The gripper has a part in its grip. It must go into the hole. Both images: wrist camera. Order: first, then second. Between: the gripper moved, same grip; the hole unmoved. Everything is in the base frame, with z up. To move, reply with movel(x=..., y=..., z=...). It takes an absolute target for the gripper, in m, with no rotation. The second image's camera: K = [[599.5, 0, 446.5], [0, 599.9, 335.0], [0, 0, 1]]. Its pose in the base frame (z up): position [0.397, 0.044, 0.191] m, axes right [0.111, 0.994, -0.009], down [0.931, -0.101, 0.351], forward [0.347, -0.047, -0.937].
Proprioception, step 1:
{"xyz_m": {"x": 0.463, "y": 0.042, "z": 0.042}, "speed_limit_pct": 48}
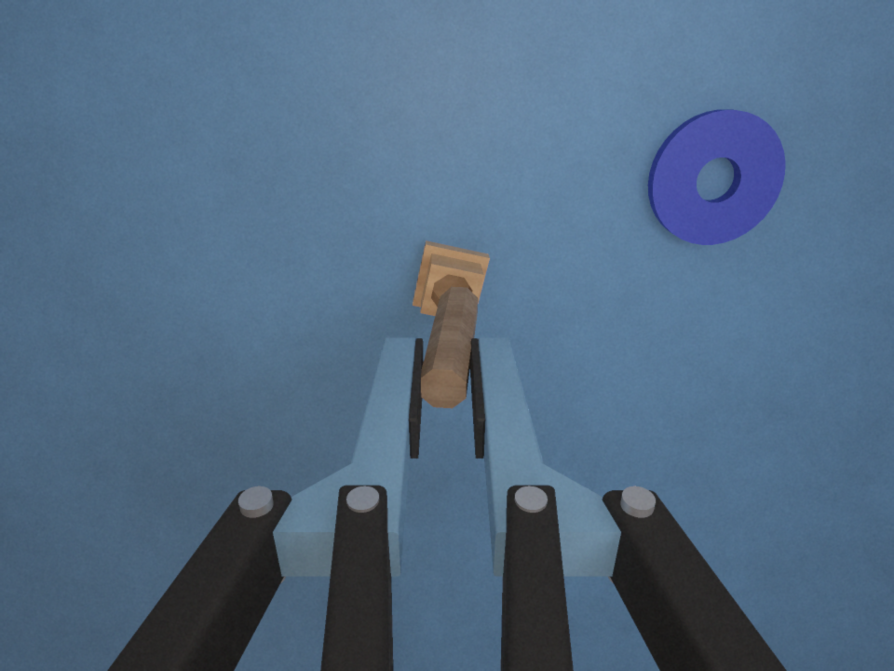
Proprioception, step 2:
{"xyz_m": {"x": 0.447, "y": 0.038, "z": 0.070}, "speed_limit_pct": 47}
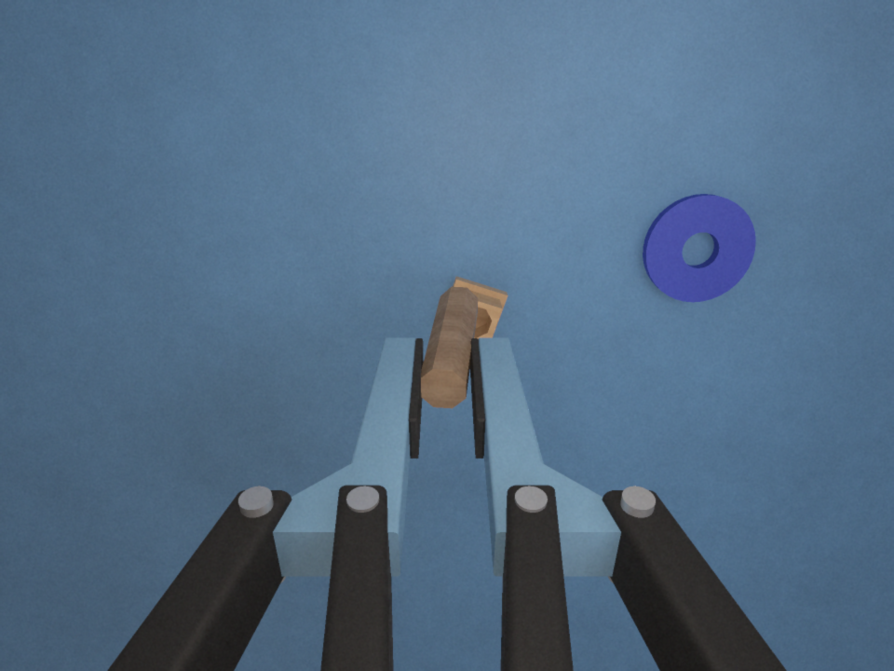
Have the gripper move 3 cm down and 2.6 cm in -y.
movel(x=0.447, y=0.012, z=0.040)
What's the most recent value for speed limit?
47%
